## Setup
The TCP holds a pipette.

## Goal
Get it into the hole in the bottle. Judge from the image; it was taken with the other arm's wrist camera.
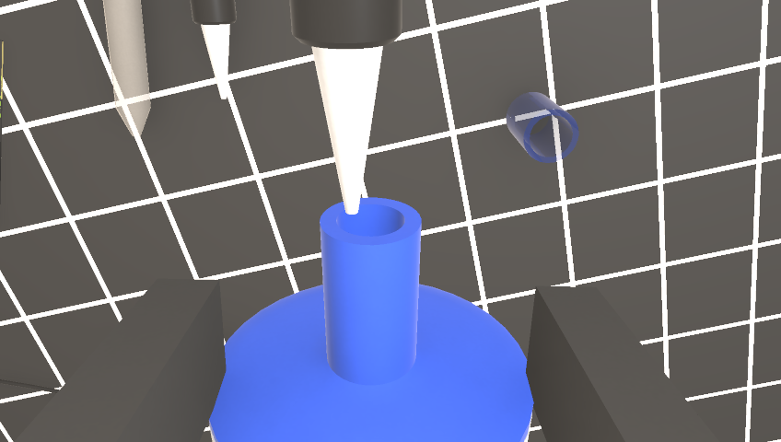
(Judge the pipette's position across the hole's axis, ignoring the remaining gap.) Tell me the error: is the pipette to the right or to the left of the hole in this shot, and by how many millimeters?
To the left, 3.2 millimeters

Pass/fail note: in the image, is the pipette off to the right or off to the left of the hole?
Off to the left
